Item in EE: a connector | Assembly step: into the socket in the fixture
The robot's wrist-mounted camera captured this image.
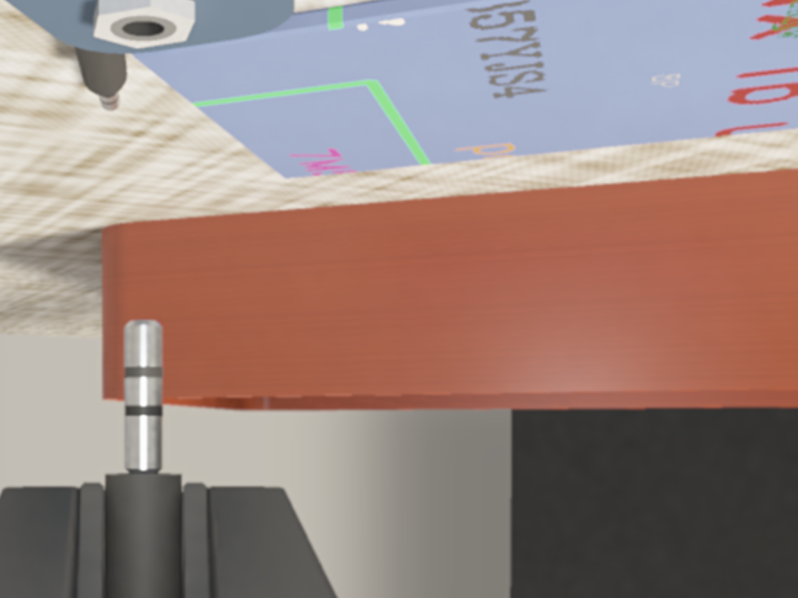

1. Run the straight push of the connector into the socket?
Yes. It's lined up and straight, so slide it straight in.

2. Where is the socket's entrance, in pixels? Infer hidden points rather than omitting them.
(143, 28)

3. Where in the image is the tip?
(143, 321)

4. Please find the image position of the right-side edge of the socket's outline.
(164, 28)

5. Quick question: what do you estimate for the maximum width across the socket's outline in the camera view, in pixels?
43

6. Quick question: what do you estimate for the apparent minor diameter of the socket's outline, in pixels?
16

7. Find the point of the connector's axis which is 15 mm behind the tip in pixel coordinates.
(143, 484)

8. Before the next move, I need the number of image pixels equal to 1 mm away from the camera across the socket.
4.2

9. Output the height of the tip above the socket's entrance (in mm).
26.7

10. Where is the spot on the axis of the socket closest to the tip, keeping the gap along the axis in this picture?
(143, 321)

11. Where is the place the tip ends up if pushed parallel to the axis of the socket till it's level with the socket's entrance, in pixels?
(143, 28)

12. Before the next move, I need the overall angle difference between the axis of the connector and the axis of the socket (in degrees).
0
